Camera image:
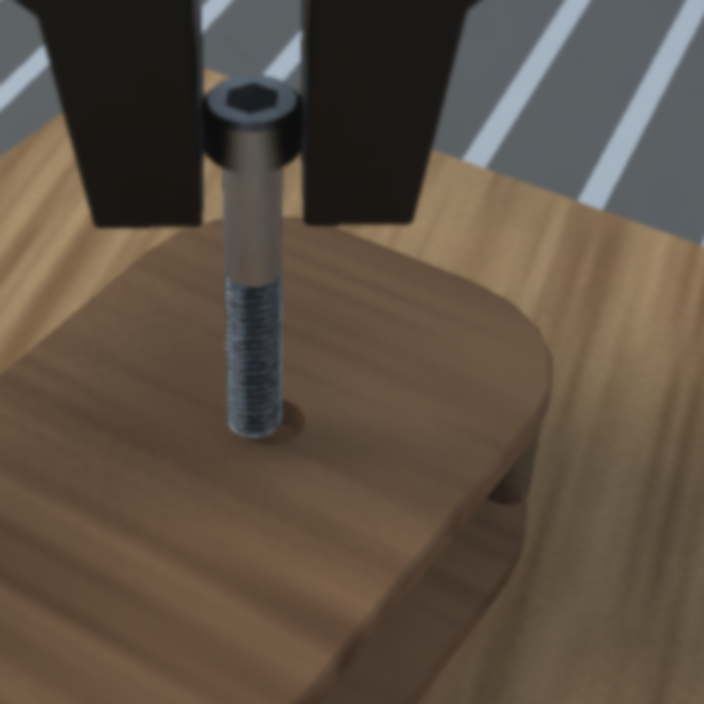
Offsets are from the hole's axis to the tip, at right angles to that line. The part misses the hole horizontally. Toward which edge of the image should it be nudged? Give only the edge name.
right

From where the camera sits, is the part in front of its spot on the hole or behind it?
in front
